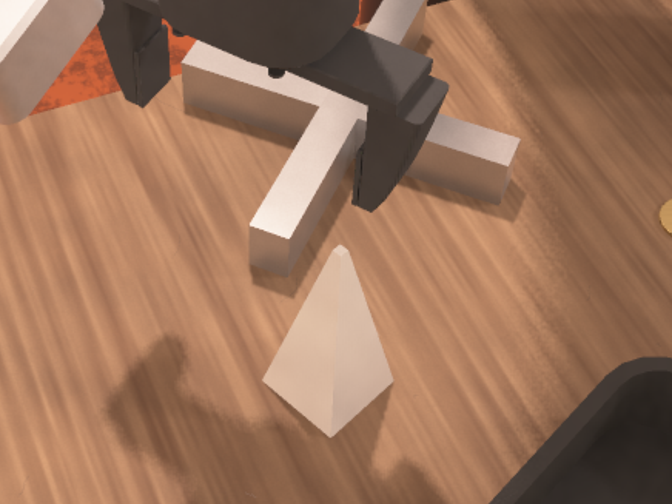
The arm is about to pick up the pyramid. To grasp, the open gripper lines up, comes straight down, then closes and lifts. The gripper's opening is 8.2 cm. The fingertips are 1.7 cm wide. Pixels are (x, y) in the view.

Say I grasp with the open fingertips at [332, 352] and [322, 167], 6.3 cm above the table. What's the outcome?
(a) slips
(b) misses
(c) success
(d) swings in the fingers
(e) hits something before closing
c
